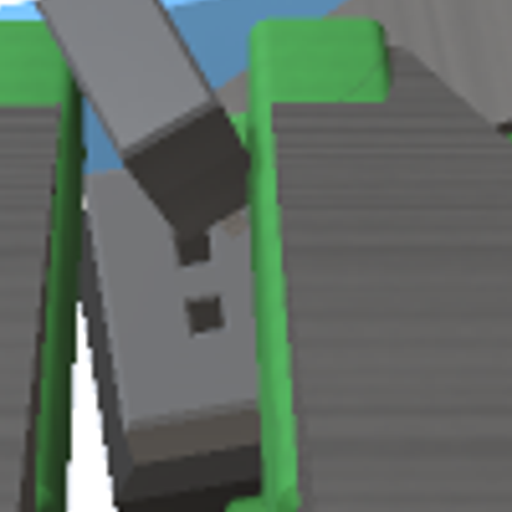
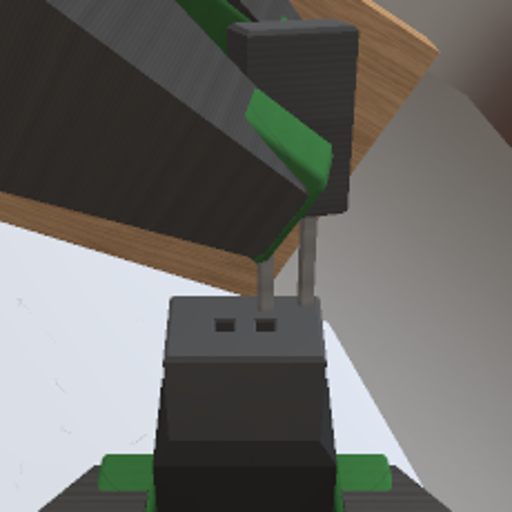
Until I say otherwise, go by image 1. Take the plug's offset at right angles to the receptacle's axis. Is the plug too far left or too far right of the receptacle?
right
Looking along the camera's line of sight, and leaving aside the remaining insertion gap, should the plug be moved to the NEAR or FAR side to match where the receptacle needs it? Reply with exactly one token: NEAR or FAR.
NEAR
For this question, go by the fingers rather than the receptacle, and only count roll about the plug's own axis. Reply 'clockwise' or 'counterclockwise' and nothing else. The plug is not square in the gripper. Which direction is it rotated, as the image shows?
counterclockwise
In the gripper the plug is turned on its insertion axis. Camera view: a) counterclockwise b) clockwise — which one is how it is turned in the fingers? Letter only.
a
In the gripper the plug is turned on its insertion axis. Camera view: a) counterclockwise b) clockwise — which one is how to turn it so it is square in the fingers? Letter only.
b
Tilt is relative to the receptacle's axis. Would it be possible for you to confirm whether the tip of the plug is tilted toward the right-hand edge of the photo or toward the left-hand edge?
It is tilted toward the right-hand edge.
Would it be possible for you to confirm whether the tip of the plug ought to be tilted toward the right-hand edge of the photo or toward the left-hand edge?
It ought to be tilted toward the left-hand edge.
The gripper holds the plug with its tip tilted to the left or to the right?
The tip is tilted to the right.
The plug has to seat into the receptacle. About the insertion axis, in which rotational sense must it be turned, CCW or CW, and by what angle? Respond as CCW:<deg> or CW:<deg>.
CW:18.0
